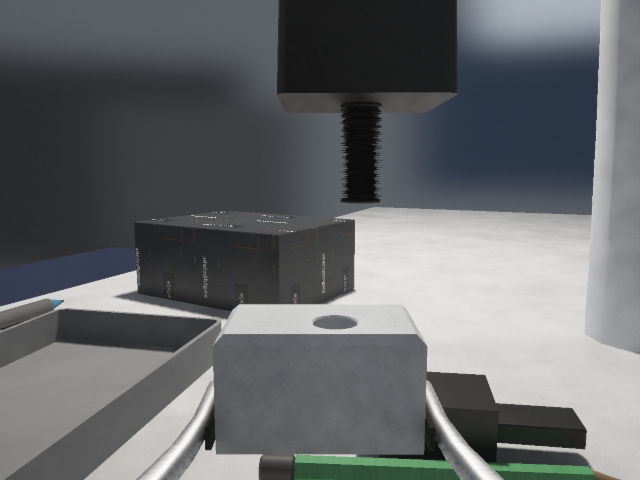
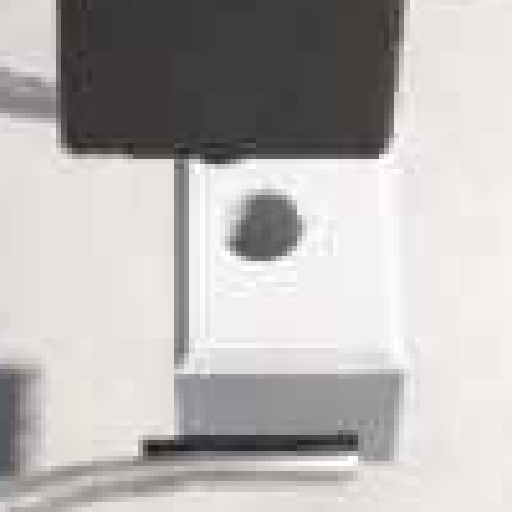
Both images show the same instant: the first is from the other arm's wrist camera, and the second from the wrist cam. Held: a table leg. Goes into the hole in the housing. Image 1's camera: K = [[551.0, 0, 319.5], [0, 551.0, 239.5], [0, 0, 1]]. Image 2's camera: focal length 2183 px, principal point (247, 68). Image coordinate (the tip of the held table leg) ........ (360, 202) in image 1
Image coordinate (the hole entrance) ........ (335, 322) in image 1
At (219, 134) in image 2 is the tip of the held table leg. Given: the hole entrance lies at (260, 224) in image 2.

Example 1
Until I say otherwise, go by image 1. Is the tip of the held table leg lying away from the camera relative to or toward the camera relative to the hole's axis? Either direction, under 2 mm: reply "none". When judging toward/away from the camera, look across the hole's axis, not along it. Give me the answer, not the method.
Toward
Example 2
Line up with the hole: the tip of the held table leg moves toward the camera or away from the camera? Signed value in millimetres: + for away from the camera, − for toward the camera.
+4
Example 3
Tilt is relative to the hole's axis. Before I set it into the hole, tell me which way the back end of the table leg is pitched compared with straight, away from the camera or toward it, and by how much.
Away from the camera by 2°
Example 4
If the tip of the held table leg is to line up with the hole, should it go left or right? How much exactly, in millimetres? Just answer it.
Left, 5 mm
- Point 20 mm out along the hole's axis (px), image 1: (335, 224)
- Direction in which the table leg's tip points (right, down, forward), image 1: [0.00, 0.99, 0.12]
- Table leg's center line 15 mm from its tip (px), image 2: (223, 43)
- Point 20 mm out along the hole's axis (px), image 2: (261, 121)
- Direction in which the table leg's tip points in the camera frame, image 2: [-0.04, 0.58, 0.81]
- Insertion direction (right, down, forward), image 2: [0.00, 0.58, 0.82]
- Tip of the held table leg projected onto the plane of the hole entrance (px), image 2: (222, 262)
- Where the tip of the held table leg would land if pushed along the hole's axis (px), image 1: (359, 328)
